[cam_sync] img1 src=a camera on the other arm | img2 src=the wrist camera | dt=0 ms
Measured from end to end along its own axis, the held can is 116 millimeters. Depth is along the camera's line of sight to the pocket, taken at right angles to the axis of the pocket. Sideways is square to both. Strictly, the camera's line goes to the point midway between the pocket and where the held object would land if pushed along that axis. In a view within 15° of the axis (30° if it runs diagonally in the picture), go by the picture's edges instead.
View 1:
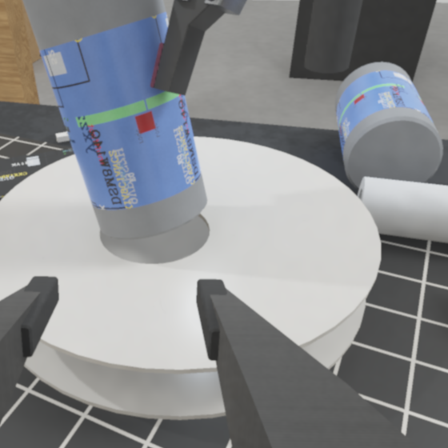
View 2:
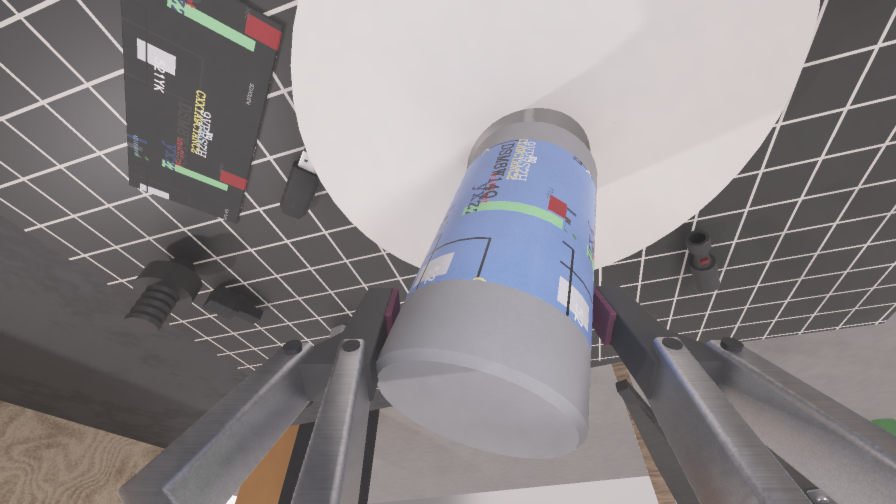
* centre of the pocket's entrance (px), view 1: (154, 229)
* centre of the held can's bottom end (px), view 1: (153, 215)
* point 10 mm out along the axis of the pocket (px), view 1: (153, 214)
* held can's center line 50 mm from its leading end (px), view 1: (128, 124)
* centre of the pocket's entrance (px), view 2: (527, 167)
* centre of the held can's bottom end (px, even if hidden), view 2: (530, 178)
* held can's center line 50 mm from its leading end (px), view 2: (513, 249)
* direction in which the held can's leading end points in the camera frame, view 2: [0.29, -0.69, 0.66]
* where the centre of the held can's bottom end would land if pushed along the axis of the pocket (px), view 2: (527, 167)
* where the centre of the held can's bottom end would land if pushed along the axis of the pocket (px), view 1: (154, 230)
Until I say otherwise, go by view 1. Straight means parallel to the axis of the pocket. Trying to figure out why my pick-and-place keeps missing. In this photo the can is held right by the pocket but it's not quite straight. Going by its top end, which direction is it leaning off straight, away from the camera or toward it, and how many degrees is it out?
Away from the camera, 12°
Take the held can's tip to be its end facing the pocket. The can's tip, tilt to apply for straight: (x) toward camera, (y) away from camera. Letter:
y
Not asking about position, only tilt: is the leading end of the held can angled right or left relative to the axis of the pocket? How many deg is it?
right, 13°
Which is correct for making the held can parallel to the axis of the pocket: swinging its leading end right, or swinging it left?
left
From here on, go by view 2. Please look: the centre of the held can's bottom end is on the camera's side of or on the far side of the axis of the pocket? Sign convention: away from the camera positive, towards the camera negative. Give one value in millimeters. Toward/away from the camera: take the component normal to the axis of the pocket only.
0.3
